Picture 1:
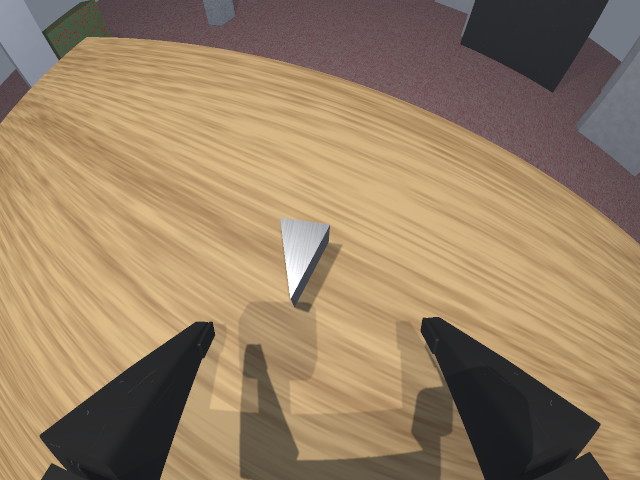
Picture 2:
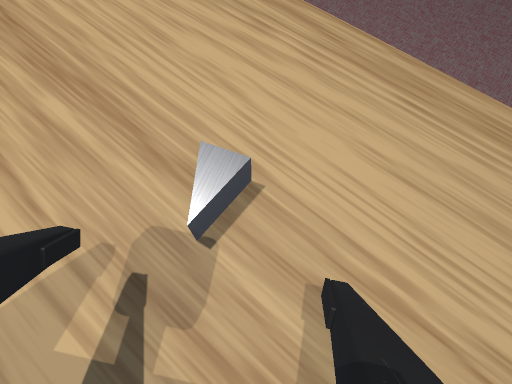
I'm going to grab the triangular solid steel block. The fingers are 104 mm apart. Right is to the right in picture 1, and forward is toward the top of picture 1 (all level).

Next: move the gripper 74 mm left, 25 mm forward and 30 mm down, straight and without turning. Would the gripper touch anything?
Yes

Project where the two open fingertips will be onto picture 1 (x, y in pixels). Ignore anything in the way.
(133, 288) and (281, 291)

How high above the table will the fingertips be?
19 mm
